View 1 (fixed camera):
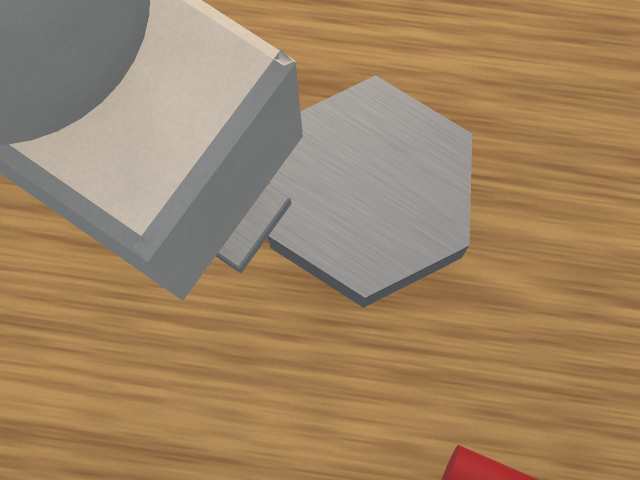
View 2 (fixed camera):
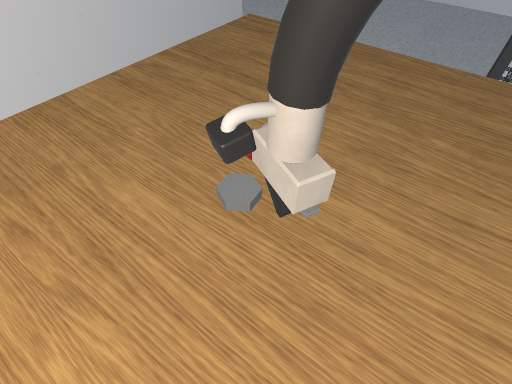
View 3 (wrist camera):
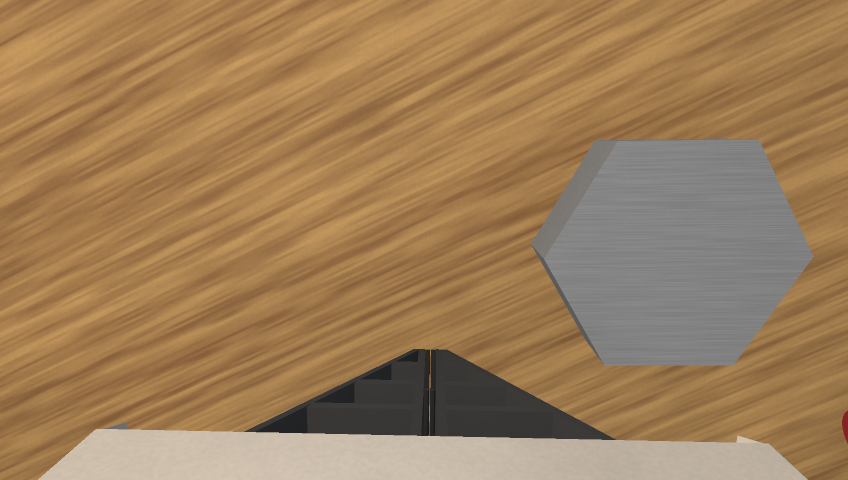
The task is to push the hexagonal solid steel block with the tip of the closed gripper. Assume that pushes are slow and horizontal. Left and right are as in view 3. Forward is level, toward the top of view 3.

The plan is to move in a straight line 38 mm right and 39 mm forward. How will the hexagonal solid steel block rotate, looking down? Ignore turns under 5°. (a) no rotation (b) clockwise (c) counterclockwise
b

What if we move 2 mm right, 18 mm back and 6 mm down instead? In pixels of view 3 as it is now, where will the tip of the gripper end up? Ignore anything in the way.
(436, 420)
